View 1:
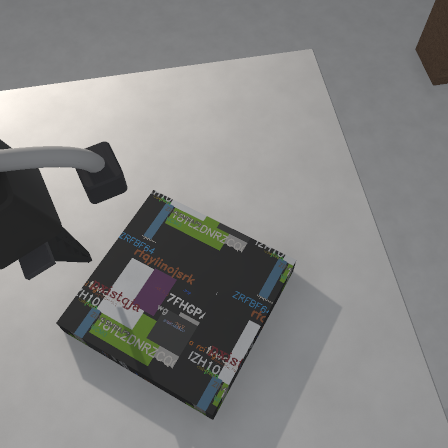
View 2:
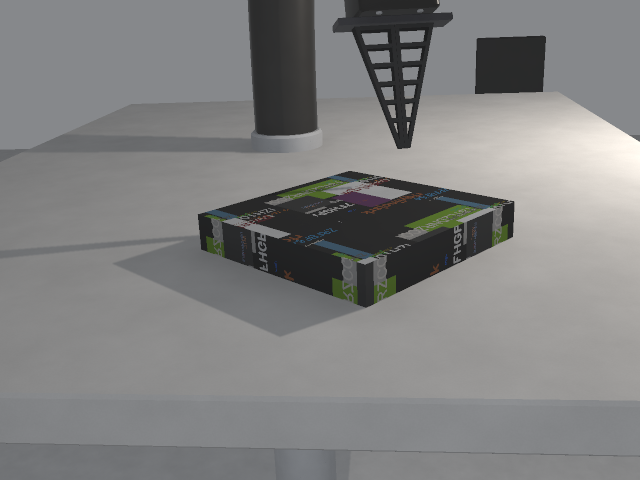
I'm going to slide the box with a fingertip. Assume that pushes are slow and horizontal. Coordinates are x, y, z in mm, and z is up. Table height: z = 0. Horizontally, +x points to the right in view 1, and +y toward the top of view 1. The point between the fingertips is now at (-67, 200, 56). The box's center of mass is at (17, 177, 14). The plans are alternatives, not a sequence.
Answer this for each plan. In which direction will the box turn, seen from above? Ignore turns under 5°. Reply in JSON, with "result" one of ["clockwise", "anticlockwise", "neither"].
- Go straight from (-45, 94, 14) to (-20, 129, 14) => {"result": "neither"}
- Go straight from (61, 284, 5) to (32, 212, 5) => {"result": "neither"}
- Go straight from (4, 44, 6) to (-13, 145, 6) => {"result": "clockwise"}
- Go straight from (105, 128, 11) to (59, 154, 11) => {"result": "neither"}
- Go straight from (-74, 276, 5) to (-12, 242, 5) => {"result": "clockwise"}
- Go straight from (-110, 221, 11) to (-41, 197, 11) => {"result": "neither"}
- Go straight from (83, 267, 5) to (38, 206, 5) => {"result": "neither"}
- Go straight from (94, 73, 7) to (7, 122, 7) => {"result": "clockwise"}
